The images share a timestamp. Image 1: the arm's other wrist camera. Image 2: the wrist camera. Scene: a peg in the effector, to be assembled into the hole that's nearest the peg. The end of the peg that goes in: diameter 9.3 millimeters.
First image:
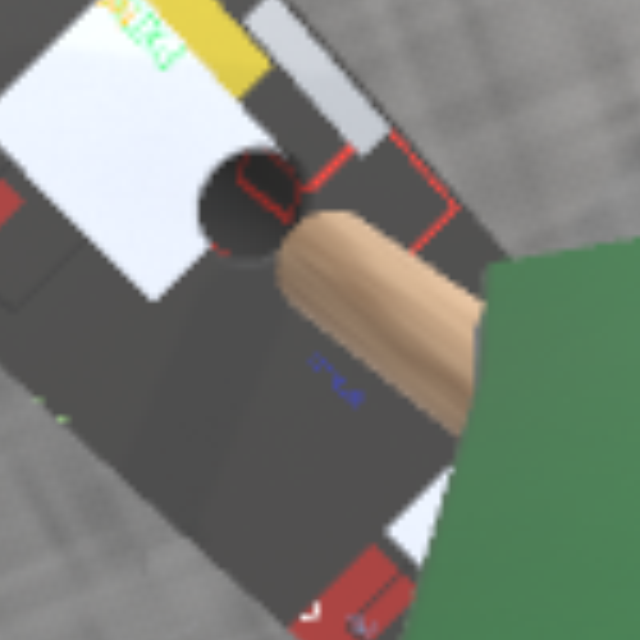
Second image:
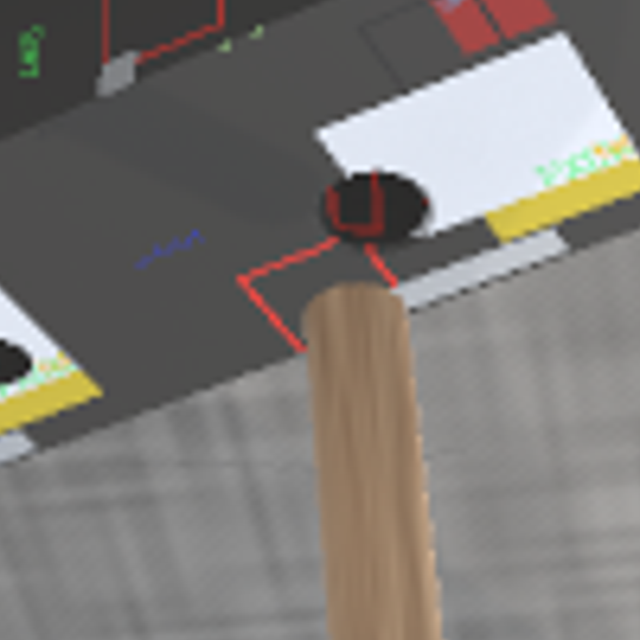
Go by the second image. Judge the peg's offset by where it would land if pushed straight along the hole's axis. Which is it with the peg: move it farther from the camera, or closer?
Move it closer to the camera, 1.7 mm.

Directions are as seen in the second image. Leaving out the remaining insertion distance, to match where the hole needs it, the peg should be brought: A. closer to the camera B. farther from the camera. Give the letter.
A

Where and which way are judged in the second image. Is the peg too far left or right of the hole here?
left
